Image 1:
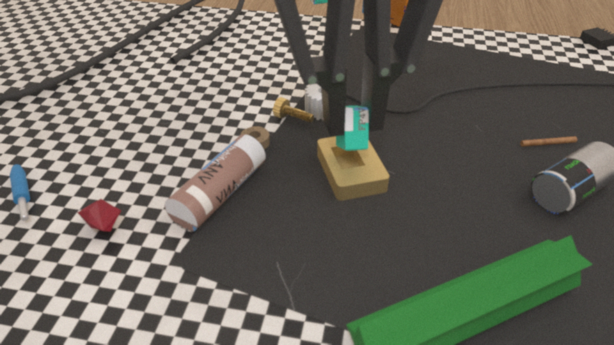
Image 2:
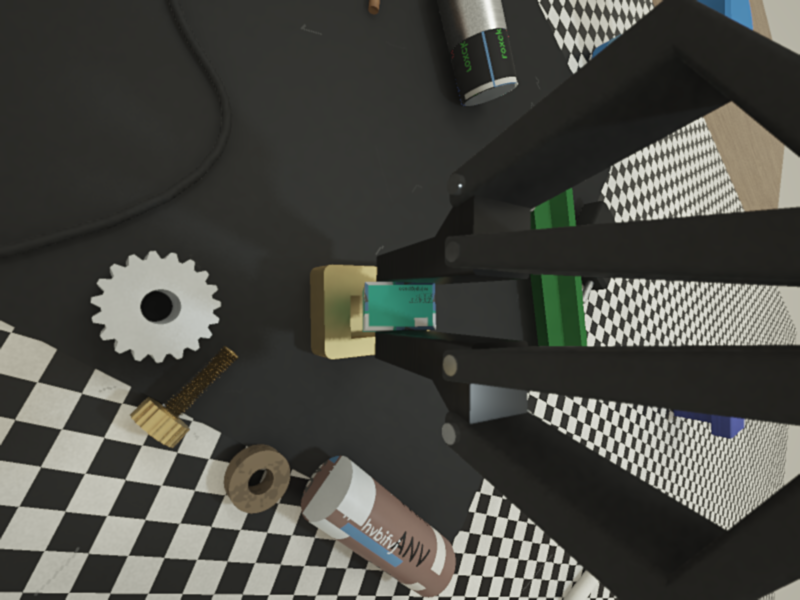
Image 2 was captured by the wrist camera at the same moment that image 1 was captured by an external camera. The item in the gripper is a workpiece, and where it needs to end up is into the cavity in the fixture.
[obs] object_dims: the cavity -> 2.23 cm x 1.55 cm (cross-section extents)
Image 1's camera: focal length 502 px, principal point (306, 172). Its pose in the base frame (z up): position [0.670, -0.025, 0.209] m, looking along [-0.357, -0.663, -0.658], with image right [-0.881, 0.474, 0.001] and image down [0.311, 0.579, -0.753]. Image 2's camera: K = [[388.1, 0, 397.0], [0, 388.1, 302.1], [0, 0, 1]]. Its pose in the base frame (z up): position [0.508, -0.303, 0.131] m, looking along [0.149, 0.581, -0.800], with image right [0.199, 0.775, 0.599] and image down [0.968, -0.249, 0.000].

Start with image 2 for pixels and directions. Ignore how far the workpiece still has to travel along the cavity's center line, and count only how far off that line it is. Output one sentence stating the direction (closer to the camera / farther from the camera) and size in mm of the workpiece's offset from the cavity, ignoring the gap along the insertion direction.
The workpiece is 1 mm farther from the camera.

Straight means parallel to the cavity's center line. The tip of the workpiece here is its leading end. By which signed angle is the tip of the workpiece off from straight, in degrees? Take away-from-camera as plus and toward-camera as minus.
+30°

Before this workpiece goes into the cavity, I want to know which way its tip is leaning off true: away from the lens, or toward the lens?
Away from the lens

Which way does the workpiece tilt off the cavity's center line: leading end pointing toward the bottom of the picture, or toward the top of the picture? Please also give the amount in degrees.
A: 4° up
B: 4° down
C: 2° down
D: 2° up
B
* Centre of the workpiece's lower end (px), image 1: (351, 148)
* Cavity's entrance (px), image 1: (347, 156)
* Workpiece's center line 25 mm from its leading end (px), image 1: (351, 106)
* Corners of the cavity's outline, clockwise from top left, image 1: (330, 147), (353, 143), (365, 165), (341, 169)
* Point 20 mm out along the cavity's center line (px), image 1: (349, 130)
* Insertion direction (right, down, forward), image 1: [0.00, 0.75, 0.66]
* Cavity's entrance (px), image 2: (376, 316)
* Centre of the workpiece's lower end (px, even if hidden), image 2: (391, 311)
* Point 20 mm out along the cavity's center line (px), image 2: (410, 317)
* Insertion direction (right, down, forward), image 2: [-0.60, 0.00, 0.80]
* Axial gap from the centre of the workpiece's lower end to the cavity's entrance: 7 mm
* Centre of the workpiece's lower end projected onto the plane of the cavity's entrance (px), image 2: (380, 311)
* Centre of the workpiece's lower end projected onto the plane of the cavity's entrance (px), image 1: (350, 157)

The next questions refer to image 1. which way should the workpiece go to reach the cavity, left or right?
left
